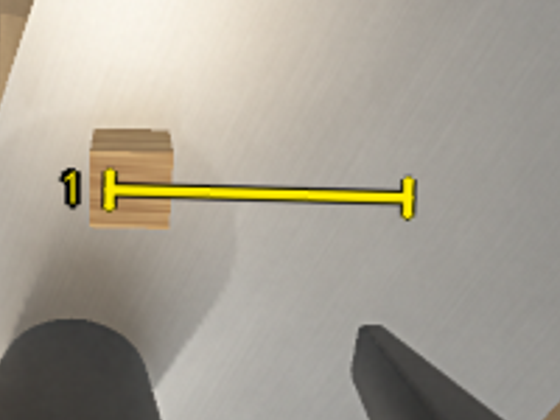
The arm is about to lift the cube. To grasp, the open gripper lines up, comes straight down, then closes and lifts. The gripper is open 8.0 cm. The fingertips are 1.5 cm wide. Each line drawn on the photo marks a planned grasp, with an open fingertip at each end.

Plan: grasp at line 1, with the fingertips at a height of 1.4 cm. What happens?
A finger hits the cube on the way in.
